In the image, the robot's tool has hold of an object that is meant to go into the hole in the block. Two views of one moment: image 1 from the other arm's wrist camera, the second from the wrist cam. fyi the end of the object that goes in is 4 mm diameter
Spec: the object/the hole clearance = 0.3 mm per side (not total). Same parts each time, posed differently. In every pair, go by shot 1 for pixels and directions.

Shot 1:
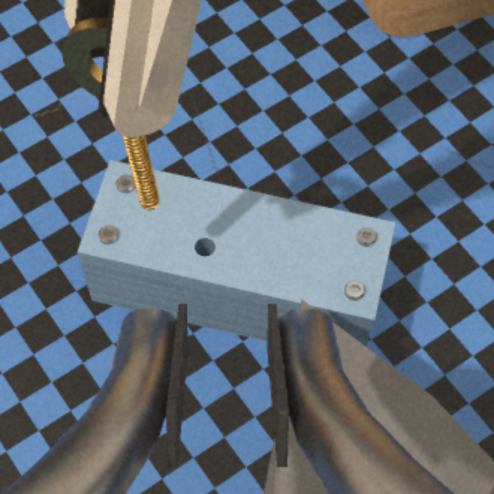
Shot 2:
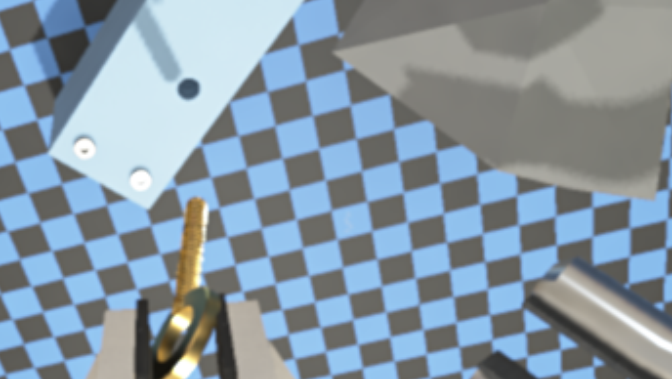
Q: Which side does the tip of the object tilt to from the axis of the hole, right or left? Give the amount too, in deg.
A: 4 degrees right
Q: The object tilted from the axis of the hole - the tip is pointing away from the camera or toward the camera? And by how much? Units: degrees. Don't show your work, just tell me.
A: 6 degrees toward

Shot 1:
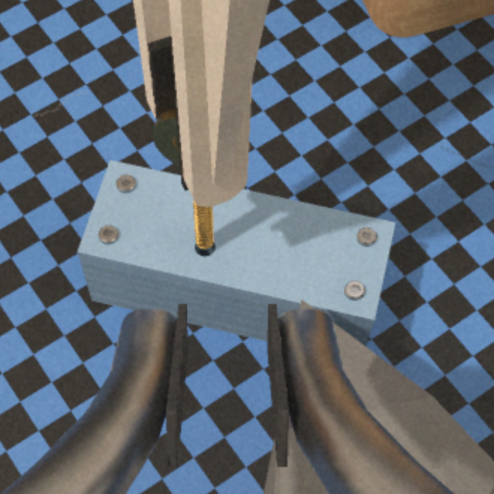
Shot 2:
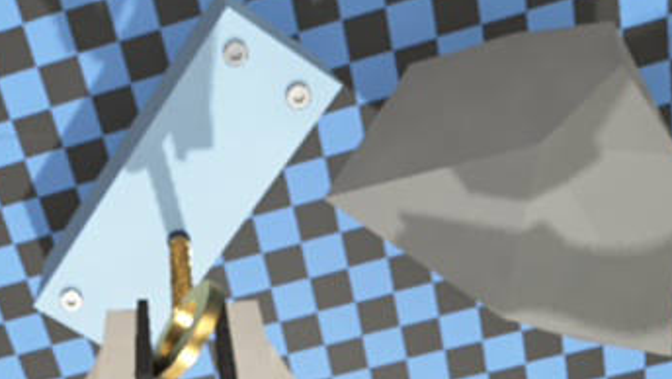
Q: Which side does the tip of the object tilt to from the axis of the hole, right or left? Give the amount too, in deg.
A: 0 degrees
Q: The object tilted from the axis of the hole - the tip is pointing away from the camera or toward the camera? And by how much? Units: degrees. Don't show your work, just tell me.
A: 0 degrees
